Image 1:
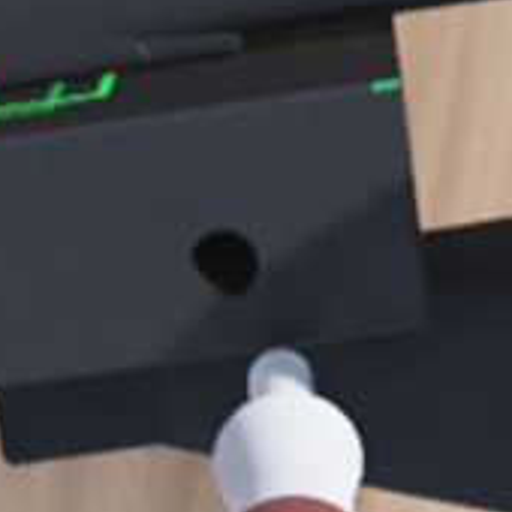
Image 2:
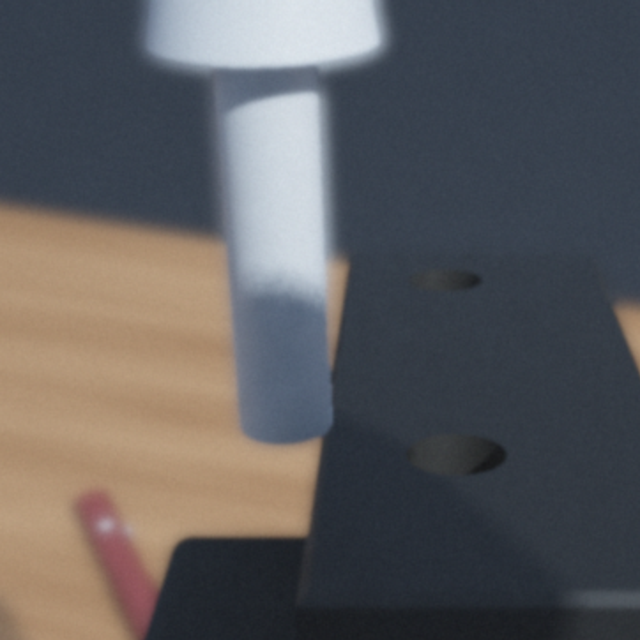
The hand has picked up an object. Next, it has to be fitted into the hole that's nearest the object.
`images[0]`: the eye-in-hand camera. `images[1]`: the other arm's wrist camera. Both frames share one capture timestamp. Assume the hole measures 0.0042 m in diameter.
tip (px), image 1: (280, 378)
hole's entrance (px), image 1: (223, 264)
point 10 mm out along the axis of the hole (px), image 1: (217, 313)
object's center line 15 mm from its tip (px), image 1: (287, 467)
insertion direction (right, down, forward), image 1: [0.03, -0.46, 0.89]
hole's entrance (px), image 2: (456, 454)
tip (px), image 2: (285, 426)
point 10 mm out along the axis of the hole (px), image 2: (459, 213)
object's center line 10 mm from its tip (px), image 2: (271, 171)
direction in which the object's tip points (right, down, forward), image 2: [0.01, 0.88, 0.47]
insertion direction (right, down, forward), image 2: [0.00, 0.90, 0.44]
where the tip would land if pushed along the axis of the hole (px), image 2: (288, 479)
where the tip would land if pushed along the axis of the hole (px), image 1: (281, 366)

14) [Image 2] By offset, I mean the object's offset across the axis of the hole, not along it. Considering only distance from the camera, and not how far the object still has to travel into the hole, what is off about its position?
It is too close to the camera

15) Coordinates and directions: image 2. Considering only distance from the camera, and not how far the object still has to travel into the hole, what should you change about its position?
Move it farther from the camera

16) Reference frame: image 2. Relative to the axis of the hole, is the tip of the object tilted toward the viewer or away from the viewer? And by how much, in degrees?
away, 2°
